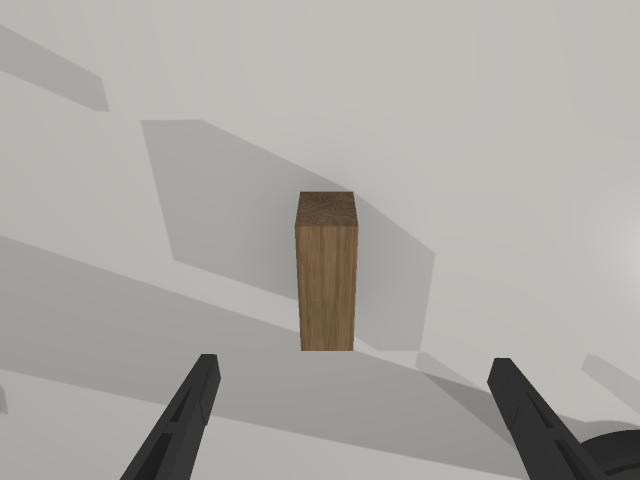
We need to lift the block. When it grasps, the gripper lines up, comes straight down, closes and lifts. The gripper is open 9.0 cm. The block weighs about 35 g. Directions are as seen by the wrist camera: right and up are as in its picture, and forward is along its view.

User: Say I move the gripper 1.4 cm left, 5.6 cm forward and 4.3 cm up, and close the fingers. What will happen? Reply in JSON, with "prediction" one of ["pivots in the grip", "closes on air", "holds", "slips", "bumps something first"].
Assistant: {"prediction": "holds"}
